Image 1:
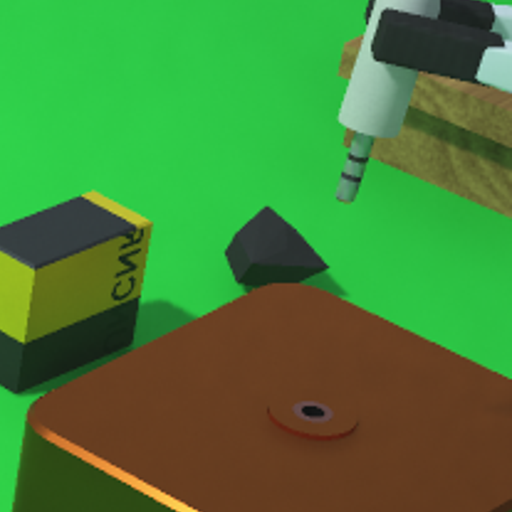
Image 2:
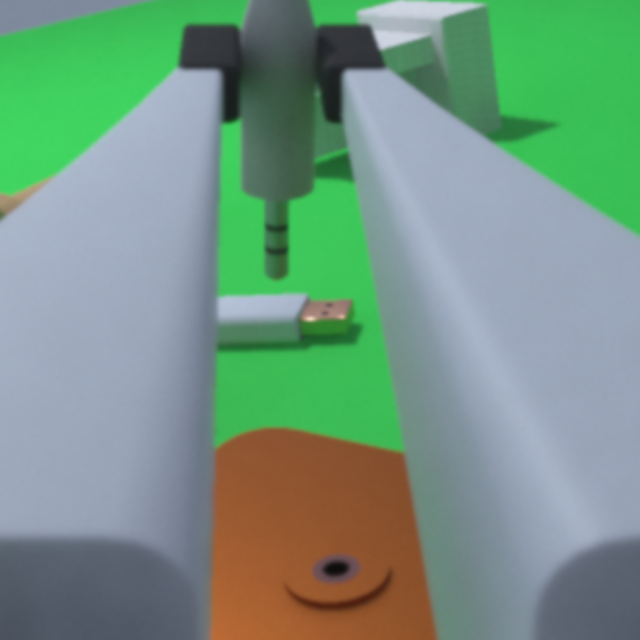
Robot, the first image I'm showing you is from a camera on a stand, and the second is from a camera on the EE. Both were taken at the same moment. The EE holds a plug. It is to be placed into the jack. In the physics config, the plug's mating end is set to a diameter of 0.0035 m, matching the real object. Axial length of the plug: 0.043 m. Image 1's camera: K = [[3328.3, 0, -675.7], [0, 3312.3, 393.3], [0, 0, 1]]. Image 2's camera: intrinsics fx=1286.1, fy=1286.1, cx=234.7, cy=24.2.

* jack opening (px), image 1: (313, 411)
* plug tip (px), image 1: (343, 200)
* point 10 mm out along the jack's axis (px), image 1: (322, 364)
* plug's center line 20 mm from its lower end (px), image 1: (378, 93)
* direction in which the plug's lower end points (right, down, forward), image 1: [-0.17, 0.89, 0.43]
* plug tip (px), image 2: (276, 276)
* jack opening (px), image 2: (336, 568)
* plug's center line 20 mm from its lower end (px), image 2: (277, 145)
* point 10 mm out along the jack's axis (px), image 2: (327, 506)
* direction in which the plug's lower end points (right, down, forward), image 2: [0.00, 0.96, 0.28]
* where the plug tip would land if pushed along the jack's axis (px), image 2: (318, 561)
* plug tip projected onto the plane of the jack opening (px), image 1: (299, 417)

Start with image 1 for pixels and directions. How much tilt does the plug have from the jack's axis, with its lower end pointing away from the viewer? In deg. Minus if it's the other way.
-9

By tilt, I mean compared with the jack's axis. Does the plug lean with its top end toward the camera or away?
away

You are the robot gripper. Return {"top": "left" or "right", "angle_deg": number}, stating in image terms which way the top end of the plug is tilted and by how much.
{"top": "right", "angle_deg": 6}

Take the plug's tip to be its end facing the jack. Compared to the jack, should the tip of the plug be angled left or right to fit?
Right.

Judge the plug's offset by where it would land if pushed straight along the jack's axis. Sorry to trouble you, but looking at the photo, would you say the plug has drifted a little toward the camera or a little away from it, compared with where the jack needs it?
toward
